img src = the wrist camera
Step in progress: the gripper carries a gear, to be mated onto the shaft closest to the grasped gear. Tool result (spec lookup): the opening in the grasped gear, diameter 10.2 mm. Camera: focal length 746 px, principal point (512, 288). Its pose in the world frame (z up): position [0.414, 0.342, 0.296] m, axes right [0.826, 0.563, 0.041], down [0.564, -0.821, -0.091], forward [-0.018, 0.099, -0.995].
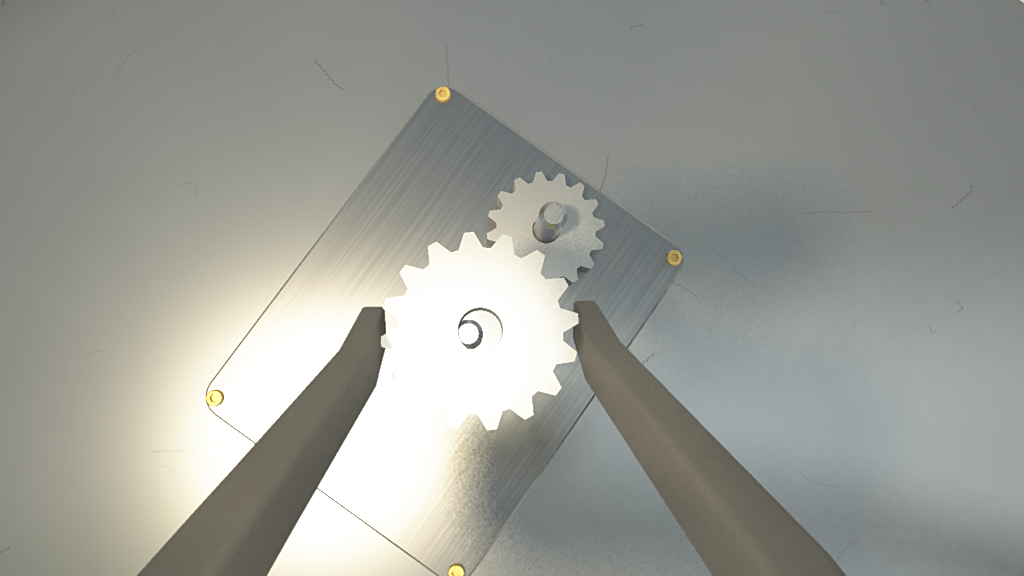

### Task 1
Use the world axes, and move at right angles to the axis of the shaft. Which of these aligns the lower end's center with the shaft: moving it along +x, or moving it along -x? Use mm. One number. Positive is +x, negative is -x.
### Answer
-4.1
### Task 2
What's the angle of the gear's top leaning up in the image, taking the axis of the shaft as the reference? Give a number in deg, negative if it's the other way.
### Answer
0
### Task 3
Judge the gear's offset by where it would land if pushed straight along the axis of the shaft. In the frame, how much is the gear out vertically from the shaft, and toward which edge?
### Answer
1.4 mm, toward the bottom edge
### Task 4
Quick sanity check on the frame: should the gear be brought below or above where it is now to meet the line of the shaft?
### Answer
Above
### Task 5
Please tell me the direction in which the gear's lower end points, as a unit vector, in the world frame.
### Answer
[0.00, 0.00, -1.00]
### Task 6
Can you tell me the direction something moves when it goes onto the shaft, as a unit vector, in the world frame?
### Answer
[0.00, 0.00, -1.00]
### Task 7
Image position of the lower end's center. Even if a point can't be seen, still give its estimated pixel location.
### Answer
(480, 331)
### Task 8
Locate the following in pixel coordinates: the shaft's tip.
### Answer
(468, 333)
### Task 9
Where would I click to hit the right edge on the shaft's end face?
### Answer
(478, 333)
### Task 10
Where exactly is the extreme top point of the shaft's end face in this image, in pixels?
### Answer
(468, 323)
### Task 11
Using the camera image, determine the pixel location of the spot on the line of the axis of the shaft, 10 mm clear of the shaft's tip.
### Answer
(467, 332)
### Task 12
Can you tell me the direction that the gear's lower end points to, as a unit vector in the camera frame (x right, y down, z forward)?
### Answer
[-0.04, 0.09, 1.00]
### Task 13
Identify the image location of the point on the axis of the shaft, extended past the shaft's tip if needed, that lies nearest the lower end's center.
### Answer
(463, 325)
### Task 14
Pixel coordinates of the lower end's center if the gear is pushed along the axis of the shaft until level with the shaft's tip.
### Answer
(480, 338)
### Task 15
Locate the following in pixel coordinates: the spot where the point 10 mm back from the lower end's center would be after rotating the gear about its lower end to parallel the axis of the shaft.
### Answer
(480, 330)
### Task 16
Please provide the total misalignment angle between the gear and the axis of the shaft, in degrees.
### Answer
0
